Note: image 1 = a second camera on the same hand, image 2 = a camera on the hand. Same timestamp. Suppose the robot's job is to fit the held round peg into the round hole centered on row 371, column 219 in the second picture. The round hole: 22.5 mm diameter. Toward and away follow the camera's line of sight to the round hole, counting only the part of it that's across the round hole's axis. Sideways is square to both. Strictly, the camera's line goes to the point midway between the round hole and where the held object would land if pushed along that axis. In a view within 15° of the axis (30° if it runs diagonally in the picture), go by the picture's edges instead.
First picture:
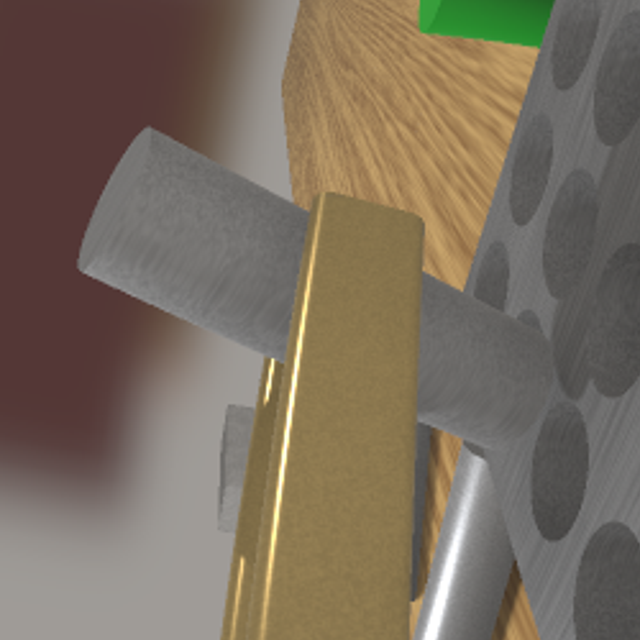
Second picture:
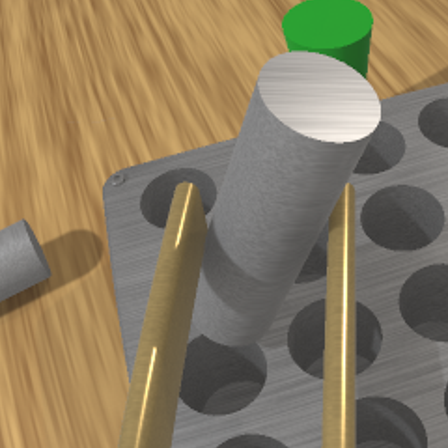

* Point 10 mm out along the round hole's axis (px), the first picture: (497, 465)
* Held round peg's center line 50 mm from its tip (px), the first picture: (234, 258)
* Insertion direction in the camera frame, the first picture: [0.94, 0.18, 0.28]
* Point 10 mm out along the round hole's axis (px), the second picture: (210, 351)
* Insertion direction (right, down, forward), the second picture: [0.02, 0.68, 0.74]
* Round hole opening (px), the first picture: (557, 471)
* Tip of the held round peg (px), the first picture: (508, 387)
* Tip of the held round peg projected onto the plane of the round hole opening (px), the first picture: (554, 393)
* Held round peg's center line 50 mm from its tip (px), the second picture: (288, 168)
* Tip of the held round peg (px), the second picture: (231, 306)
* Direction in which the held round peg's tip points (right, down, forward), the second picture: [-0.35, 0.64, 0.68]
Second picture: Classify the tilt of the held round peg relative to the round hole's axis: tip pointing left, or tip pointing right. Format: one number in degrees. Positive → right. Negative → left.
-20.0
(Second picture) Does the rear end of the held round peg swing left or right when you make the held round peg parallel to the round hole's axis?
Left
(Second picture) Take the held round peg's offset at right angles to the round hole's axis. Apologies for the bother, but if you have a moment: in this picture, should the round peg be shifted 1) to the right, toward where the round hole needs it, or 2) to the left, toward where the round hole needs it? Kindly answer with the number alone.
2
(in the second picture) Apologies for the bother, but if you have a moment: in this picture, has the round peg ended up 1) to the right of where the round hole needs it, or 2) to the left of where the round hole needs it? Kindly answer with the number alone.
1
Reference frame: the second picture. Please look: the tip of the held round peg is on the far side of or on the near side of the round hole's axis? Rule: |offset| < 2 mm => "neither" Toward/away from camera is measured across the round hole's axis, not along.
Far side
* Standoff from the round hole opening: 8 mm
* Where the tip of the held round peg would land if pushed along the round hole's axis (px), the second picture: (237, 323)
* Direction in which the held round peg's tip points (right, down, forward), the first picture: [0.76, 0.43, 0.50]
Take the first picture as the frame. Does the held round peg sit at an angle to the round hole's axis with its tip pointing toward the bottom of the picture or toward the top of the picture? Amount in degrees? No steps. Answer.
Down, 12.9°
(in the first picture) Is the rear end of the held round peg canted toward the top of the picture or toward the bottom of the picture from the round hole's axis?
Up
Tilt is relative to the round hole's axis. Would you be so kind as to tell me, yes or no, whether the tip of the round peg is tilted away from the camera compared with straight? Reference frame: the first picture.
Yes
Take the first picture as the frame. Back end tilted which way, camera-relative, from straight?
Toward the camera.
